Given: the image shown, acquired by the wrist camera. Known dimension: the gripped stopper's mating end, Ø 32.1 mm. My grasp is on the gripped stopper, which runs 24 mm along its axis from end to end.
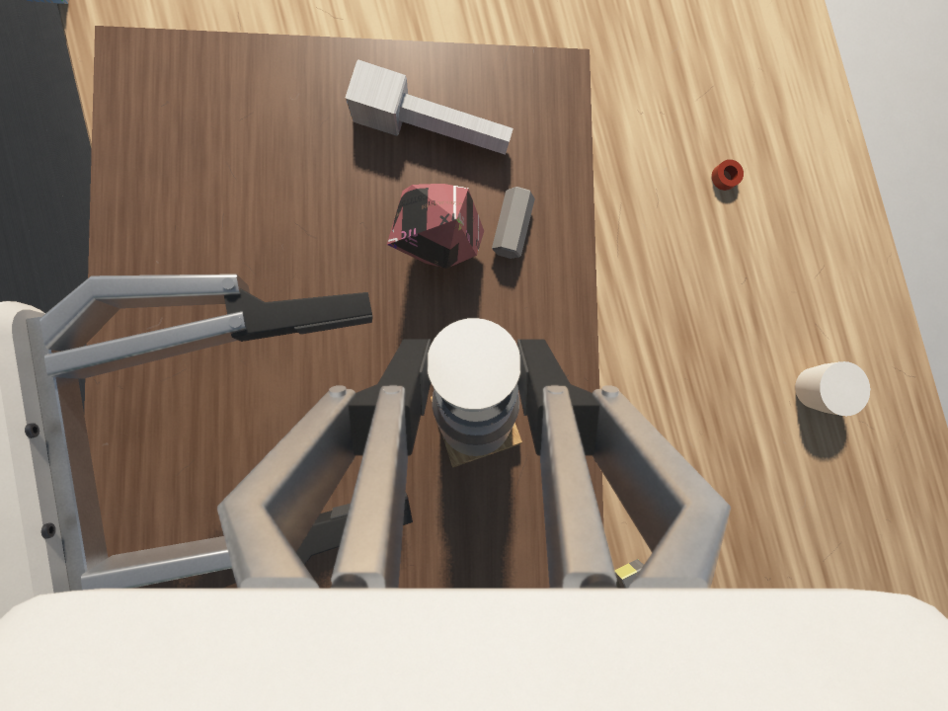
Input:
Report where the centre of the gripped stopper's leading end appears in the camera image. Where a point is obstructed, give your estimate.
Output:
(473, 377)
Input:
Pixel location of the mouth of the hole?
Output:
(476, 384)
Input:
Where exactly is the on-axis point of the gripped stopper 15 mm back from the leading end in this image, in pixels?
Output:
(473, 368)
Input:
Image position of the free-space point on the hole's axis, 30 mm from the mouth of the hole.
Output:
(476, 364)
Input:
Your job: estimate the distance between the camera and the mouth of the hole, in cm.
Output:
19.9 cm
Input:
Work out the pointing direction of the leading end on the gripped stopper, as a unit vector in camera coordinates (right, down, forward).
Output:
[-0.01, 0.29, 0.96]
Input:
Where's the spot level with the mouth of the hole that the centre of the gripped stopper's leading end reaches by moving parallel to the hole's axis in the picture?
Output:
(473, 385)
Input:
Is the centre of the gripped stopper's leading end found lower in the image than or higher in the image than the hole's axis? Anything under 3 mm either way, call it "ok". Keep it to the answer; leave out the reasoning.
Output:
ok
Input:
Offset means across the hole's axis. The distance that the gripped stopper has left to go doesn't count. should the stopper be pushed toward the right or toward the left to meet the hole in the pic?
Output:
toward the right
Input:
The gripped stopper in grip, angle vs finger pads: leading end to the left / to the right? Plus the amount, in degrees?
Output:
1° left
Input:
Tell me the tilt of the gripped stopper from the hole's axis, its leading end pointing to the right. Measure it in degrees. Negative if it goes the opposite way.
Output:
-1
